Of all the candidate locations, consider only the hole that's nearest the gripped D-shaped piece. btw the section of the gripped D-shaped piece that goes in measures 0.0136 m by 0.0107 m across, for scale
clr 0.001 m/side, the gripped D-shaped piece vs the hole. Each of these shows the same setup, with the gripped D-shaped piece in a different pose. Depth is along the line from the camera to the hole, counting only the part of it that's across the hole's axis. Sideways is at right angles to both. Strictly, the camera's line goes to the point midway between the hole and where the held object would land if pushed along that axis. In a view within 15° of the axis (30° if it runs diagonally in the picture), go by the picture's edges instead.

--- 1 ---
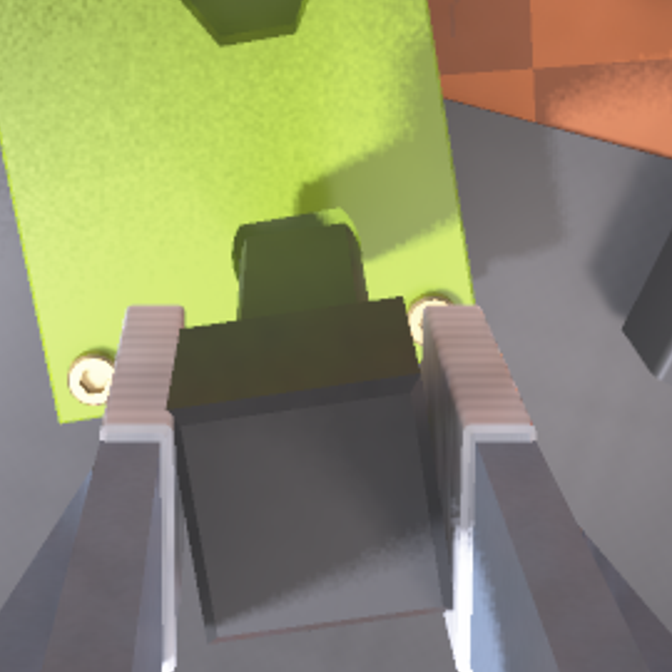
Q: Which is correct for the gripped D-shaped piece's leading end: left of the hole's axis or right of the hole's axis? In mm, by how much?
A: 0 mm
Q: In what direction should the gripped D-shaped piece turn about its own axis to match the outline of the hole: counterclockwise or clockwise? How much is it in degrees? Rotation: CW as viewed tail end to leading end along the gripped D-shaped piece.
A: counterclockwise, 1.0 degrees
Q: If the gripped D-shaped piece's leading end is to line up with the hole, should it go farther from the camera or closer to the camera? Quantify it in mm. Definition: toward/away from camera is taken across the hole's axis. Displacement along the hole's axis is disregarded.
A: farther, 2 mm
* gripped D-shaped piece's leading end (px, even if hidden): x=301, y=261
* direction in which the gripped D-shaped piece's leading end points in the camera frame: [0.02, -0.19, 0.98]

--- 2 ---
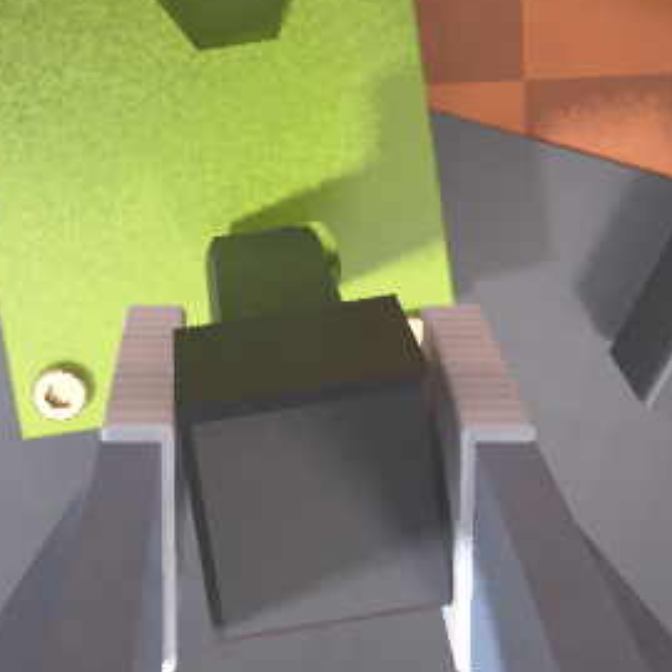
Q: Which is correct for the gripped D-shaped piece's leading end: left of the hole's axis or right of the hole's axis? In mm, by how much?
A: left, 1 mm
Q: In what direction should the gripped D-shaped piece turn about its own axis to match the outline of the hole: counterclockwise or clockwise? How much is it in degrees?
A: counterclockwise, 0.2 degrees
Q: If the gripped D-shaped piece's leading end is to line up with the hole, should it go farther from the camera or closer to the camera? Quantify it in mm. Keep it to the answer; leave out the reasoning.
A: farther, 2 mm
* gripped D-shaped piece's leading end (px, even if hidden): x=265, y=264
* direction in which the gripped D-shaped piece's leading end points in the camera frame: [-0.05, -0.18, 0.98]

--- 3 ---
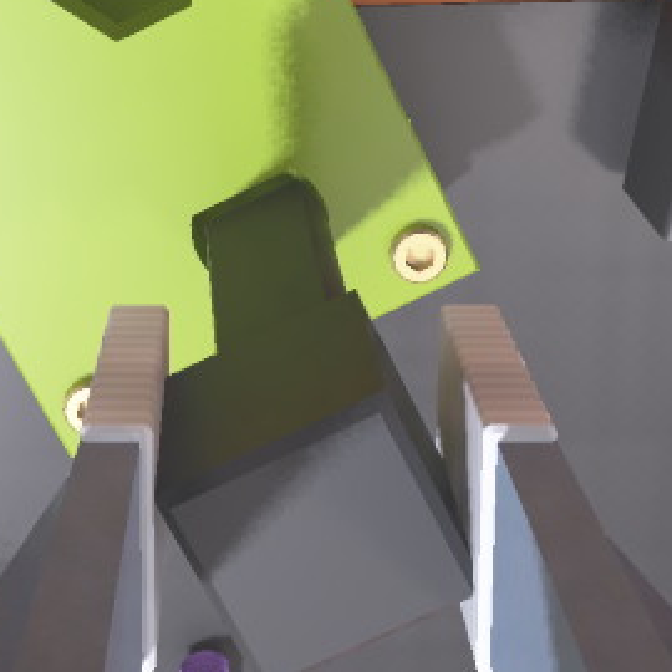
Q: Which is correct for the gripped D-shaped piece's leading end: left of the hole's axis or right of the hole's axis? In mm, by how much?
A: right, 1 mm
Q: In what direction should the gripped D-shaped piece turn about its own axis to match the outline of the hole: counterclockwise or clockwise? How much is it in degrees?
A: 0.0 degrees
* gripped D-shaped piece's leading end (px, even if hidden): x=266, y=228
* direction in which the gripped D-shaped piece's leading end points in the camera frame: [-0.05, -0.29, 0.96]

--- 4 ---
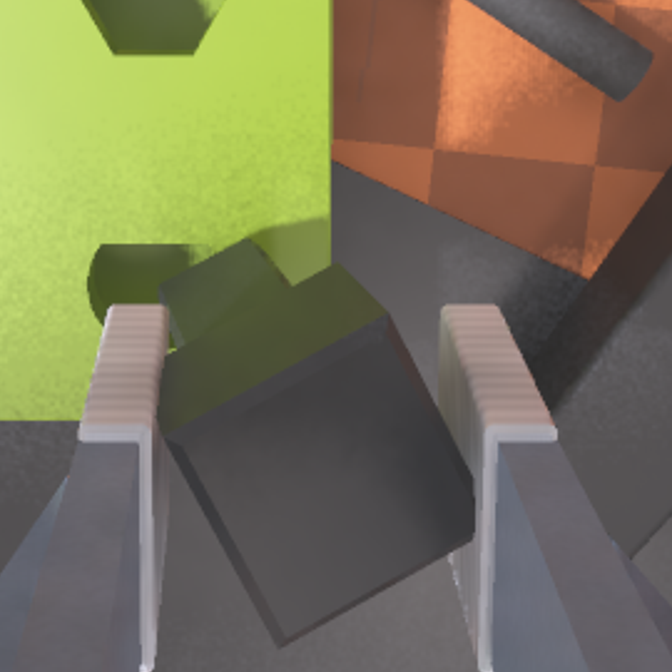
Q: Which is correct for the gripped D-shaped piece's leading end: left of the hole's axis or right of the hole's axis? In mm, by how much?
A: right, 7 mm
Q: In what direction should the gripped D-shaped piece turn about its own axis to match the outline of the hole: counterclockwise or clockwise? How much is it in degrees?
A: clockwise, 27.1 degrees
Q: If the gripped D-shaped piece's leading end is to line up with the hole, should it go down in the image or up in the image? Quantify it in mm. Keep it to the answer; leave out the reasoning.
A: 0 mm
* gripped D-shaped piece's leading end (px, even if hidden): x=217, y=289
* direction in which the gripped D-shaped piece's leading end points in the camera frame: [-0.15, -0.11, 0.98]

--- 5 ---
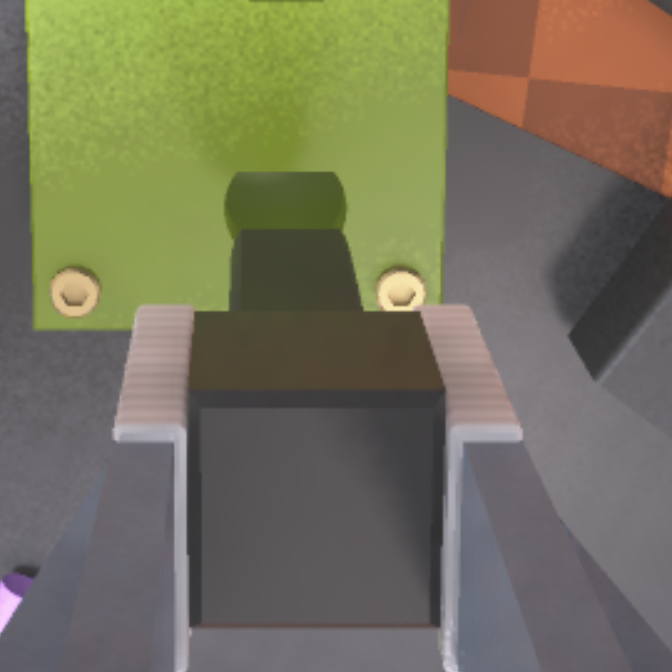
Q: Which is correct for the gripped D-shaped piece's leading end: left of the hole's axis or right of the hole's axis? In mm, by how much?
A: 0 mm
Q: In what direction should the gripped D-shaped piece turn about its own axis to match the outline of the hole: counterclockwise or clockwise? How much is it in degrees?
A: 0.0 degrees
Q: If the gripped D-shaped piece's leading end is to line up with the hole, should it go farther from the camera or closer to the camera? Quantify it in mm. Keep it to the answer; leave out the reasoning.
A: 0 mm
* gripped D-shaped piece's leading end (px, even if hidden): x=290, y=261
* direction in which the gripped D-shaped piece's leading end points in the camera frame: [0.00, -0.19, 0.98]

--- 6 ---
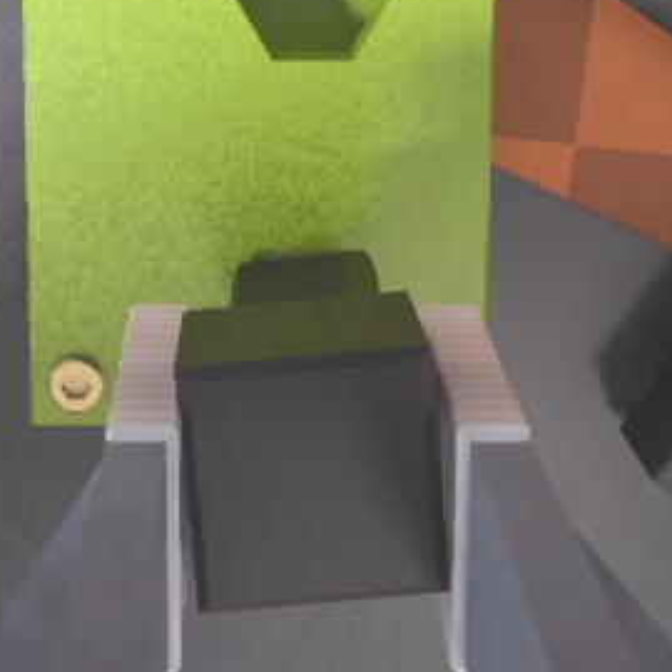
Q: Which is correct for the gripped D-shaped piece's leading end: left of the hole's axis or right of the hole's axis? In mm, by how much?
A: left, 2 mm
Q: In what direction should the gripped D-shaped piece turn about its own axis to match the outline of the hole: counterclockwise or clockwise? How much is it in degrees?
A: clockwise, 5.4 degrees
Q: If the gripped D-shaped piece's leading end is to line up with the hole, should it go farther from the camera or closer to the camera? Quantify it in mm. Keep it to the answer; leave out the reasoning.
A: 0 mm
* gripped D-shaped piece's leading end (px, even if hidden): x=291, y=291
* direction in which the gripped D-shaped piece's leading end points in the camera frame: [0.00, -0.10, 0.99]

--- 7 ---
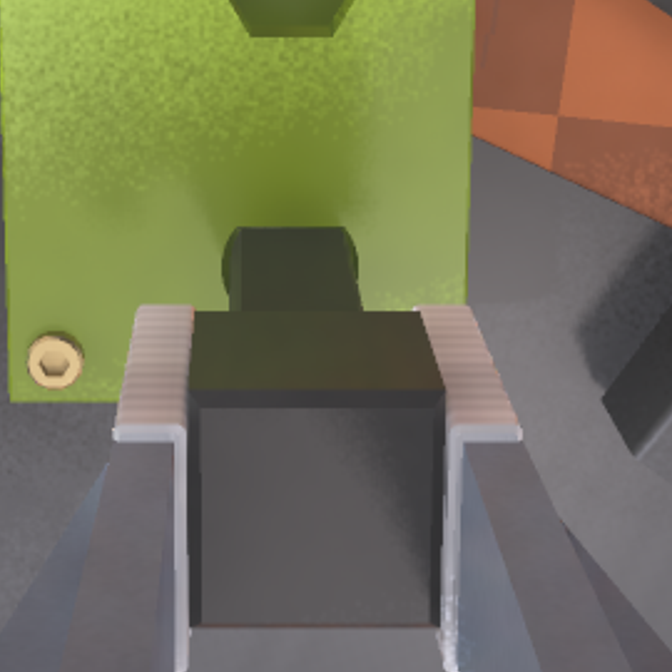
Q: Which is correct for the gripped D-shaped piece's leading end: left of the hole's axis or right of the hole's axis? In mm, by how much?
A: 0 mm
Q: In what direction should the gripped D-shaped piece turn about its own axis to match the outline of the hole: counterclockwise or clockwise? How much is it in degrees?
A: 0.0 degrees
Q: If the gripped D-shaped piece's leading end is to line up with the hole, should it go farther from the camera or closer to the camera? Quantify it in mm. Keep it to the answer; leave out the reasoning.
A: farther, 1 mm
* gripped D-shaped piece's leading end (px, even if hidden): x=290, y=261
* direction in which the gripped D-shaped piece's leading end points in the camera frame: [0.00, -0.19, 0.98]

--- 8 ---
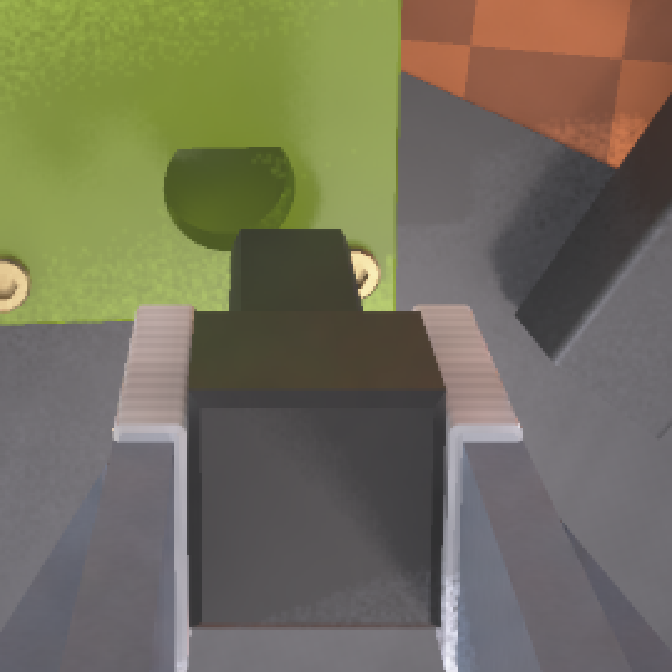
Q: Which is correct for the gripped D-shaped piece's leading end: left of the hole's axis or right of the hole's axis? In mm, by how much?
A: right, 3 mm
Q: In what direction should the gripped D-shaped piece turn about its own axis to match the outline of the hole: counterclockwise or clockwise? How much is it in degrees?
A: 0.0 degrees
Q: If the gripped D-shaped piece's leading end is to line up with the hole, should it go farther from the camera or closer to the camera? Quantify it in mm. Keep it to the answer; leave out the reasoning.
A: closer, 8 mm
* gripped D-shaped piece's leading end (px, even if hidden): x=290, y=261
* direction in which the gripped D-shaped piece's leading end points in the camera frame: [0.00, -0.19, 0.98]
